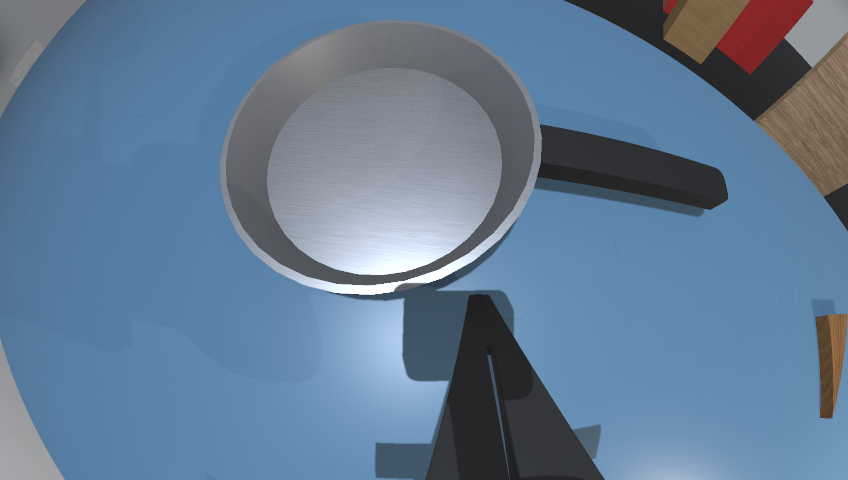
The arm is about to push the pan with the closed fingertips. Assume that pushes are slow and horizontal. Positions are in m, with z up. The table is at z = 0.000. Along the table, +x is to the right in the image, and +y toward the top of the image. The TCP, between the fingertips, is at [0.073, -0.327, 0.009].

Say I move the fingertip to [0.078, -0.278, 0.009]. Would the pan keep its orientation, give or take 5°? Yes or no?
No
